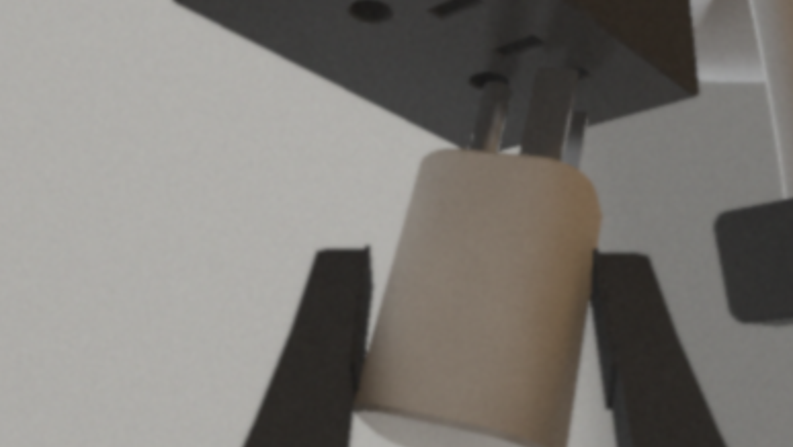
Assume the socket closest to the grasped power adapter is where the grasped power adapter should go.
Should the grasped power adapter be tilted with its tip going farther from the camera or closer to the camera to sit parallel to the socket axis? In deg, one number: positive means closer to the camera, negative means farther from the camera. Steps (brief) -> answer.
If it were straight, the grasped power adapter would be seen about 63° from end-on
It's seen about 59° from end-on
Its rear end leans 63 - 59 = 4° closer to the camera, so its tip points farther from the camera
Answer: 4
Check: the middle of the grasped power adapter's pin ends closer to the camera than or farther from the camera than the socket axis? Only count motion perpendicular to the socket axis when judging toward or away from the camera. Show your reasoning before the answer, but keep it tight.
Tip at x=533, y=89, socket at x=517, y=72
Gap along the axis ≈ 1.4 mm
Pushed straight in, it lands at x=533, y=81
Its miss has a component of 9.2 px farther from the camera
Scale that way ≈ 2.84 px/mm
Offset = 9.2 / 2.84 = 3.2 mm
Answer: farther
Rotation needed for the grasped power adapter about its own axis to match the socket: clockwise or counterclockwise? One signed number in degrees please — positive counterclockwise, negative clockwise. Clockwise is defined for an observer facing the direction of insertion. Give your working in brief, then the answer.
Across its tip, its midline runs from x=485, y=85 to x=583, y=92
Matched to the socket, that would run from x=494, y=97 to x=574, y=80
So it's rolled about 26° clockwise
Answer: 26
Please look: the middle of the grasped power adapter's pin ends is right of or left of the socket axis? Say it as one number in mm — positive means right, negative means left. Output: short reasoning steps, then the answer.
Tip at x=533, y=89, socket at x=517, y=72
Gap along the axis ≈ 1.4 mm
Pushed straight in, it lands at x=533, y=81
Its miss has a component of 16.3 px right
Scale that way ≈ 6.17 px/mm
Offset = 16.3 / 6.17 = 2.6 mm
Answer: 2.6
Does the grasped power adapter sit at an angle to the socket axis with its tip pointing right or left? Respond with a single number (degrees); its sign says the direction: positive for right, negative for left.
10
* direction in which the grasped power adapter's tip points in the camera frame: [0.25, -0.80, 0.55]
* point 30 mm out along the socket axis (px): x=514, y=255
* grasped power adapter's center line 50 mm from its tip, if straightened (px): x=531, y=420
